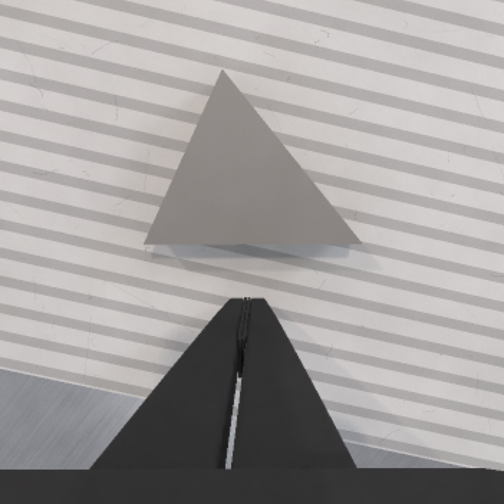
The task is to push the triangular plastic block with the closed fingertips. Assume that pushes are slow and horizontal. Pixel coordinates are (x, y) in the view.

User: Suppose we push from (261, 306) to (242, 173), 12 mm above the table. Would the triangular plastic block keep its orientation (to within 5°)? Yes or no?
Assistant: Yes
